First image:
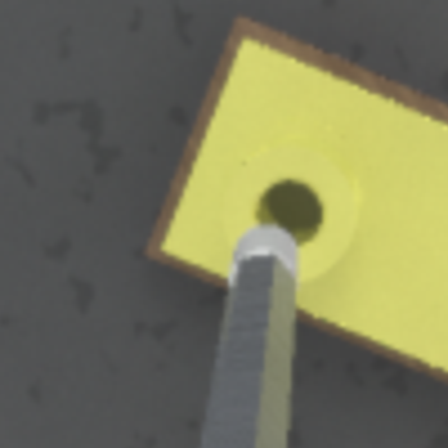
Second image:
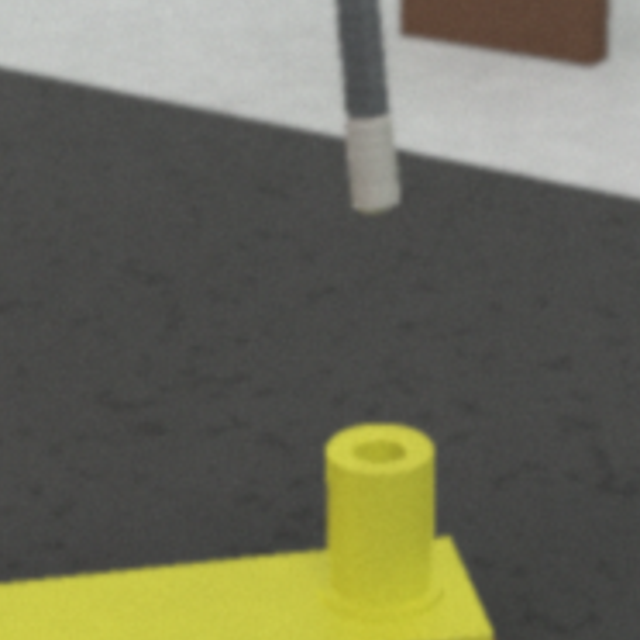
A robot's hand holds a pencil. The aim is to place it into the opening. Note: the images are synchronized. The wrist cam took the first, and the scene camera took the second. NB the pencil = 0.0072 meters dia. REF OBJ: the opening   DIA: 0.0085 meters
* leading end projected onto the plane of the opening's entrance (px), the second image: x=379, y=445
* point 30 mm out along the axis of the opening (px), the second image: x=378, y=274
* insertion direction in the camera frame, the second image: [0.02, 0.93, 0.36]

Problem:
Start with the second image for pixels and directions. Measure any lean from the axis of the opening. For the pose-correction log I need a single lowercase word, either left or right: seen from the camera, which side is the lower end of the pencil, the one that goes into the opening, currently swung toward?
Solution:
right

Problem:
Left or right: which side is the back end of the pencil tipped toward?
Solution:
Left
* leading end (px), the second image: x=376, y=208
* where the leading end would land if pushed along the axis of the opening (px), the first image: x=285, y=222
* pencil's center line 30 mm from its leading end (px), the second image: x=358, y=13
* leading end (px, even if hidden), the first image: x=266, y=256

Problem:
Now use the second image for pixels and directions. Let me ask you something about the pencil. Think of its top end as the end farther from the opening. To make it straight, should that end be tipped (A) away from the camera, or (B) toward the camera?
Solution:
B
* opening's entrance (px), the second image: x=379, y=449
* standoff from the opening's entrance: 41 mm
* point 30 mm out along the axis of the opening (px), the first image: x=276, y=237
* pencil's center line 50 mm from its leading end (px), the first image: x=252, y=370
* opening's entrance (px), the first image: x=289, y=214
